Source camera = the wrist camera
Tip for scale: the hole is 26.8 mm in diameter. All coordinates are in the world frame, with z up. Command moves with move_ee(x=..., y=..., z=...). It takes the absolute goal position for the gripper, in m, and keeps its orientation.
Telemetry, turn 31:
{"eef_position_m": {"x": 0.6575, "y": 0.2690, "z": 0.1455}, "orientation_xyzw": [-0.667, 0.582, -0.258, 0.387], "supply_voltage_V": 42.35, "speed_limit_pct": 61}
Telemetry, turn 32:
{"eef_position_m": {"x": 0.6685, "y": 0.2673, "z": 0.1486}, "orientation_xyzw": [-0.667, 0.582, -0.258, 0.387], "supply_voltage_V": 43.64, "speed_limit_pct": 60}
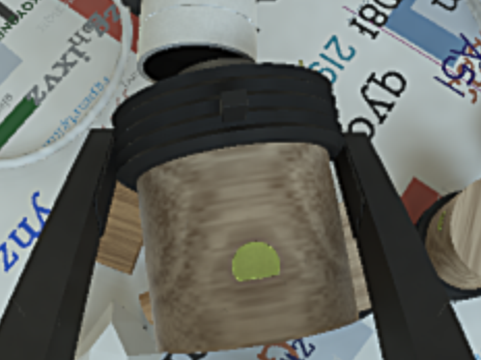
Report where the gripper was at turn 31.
{"x": 0.6575, "y": 0.2690, "z": 0.1455}
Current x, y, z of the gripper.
{"x": 0.6685, "y": 0.2673, "z": 0.1486}
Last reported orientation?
[-0.667, 0.582, -0.258, 0.387]
